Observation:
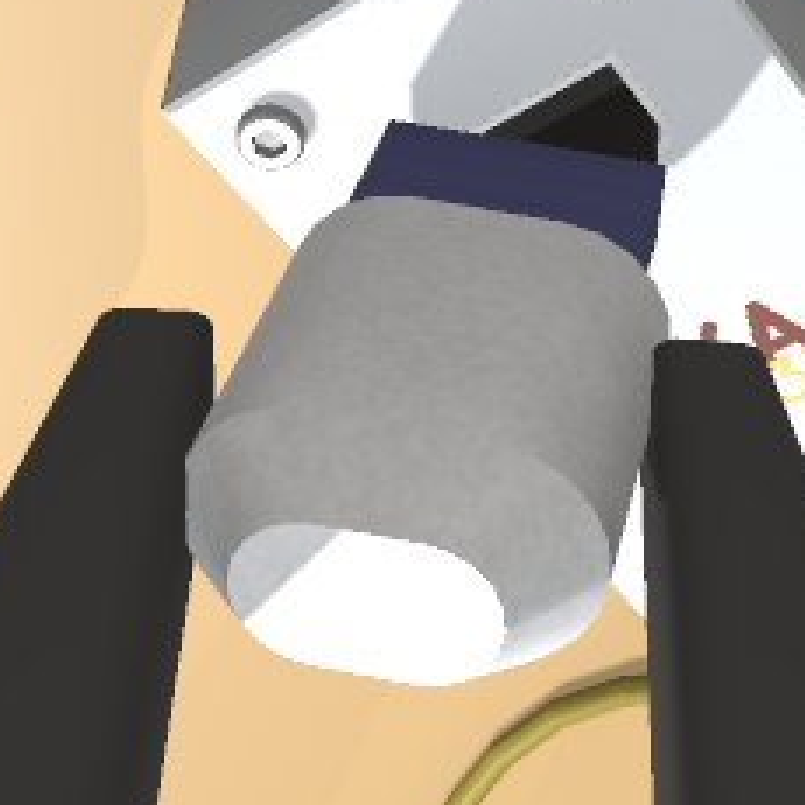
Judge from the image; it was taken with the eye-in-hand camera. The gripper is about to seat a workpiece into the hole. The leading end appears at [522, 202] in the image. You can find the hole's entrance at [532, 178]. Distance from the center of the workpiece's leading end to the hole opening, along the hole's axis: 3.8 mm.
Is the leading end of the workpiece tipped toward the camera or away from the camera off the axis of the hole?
away
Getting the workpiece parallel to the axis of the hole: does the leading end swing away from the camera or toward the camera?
toward
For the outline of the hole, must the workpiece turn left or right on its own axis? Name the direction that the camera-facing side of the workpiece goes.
left
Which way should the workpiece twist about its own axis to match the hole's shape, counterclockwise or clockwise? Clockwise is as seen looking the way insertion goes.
counterclockwise
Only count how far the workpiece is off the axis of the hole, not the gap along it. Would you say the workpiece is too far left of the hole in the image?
Yes
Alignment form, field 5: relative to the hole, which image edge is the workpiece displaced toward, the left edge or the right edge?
Left edge
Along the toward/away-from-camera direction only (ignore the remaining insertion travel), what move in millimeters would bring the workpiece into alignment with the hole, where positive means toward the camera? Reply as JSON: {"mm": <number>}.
{"mm": -1}
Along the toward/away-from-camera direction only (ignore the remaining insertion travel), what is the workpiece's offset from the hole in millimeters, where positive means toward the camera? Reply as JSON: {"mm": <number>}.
{"mm": 1}
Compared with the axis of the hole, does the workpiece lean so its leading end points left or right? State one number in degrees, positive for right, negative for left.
10
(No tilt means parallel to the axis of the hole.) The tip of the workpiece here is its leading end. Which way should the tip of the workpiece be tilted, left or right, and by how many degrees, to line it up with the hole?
Left, 10 degrees
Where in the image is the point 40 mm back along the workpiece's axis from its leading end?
[385, 553]
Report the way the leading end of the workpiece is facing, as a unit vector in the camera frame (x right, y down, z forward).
[0.18, -0.54, 0.82]
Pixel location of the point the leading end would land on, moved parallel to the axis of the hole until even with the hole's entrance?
[524, 168]
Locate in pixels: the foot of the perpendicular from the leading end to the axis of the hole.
[531, 212]
